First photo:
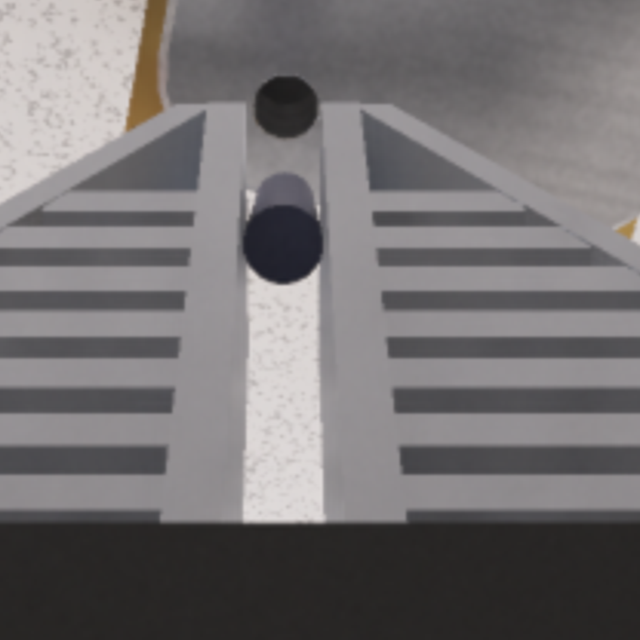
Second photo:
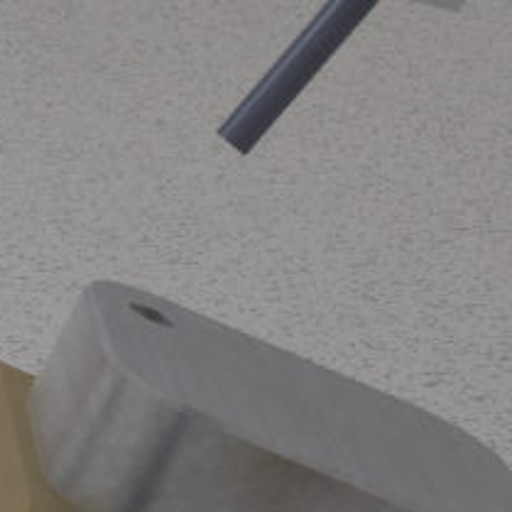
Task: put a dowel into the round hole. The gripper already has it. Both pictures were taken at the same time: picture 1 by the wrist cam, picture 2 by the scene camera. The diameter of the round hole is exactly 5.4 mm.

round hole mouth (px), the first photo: (286, 107)
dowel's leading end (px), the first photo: (284, 201)
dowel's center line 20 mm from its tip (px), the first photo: (283, 226)
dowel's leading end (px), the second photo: (230, 143)
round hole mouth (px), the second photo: (152, 314)
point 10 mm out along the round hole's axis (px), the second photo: (195, 233)
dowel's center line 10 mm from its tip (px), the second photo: (294, 69)
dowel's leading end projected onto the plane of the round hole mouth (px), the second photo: (143, 311)
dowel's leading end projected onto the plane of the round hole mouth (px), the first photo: (284, 120)
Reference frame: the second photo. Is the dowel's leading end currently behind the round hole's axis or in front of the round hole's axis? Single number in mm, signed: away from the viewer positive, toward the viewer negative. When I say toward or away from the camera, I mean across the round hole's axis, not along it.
-0.4
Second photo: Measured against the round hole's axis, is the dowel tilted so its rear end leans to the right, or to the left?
right
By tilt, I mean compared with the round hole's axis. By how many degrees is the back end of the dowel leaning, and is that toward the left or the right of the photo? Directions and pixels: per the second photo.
14°, toward the right.
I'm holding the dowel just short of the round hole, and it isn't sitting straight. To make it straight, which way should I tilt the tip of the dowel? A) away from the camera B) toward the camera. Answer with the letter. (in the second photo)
A
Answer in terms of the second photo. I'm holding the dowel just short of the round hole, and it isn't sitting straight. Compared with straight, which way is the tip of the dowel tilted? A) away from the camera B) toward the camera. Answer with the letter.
B
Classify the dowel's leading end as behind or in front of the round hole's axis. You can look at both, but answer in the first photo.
behind
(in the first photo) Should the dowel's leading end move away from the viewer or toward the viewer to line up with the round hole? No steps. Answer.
toward
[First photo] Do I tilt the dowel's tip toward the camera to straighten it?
Yes.
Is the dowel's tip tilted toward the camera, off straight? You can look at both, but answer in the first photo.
No.
